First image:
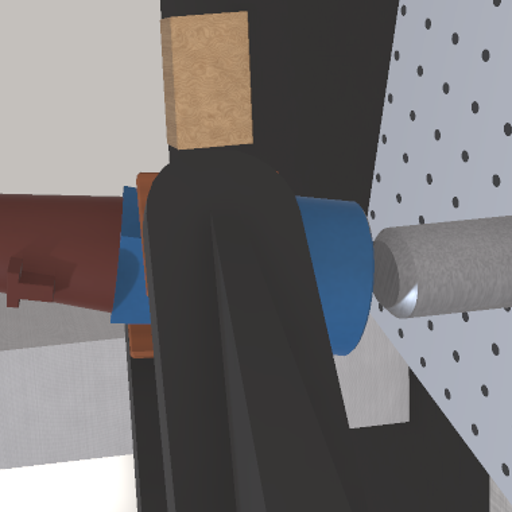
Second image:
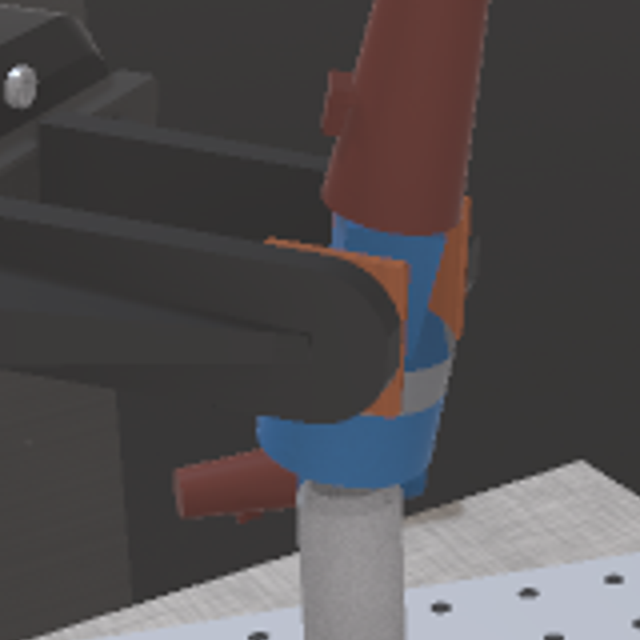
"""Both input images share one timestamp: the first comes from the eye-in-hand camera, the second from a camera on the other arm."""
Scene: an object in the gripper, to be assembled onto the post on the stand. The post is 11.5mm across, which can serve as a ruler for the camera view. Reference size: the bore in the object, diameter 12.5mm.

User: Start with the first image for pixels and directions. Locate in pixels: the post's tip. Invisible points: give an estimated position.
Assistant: [382, 274]
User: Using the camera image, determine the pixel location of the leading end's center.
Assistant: [347, 277]
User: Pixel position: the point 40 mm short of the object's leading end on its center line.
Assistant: [31, 245]
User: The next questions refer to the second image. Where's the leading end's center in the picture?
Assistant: [344, 443]
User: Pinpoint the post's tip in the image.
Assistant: [348, 480]
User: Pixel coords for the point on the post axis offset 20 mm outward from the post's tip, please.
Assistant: [341, 313]
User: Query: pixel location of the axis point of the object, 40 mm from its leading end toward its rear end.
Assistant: [411, 108]
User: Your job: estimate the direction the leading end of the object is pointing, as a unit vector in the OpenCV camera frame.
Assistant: [-0.22, 0.91, 0.35]
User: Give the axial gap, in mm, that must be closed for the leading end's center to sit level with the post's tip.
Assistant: 4.7 mm
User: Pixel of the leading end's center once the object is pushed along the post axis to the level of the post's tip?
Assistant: [345, 482]
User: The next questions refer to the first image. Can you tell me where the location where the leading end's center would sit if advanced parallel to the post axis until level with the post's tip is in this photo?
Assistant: [384, 274]
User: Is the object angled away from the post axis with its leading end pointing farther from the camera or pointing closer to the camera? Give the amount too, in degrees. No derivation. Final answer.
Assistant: closer, 5°
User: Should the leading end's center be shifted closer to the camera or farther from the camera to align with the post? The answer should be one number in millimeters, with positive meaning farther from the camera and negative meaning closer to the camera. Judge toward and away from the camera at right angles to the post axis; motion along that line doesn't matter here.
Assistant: 0.4
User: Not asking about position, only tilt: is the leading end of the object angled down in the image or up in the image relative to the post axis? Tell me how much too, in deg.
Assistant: down, 12°
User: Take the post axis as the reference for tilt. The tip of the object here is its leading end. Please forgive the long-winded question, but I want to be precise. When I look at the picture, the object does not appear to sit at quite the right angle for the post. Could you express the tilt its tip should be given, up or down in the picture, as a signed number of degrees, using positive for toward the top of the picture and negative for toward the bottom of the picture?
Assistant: +12°
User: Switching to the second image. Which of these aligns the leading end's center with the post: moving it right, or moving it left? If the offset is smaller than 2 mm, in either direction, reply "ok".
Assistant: ok
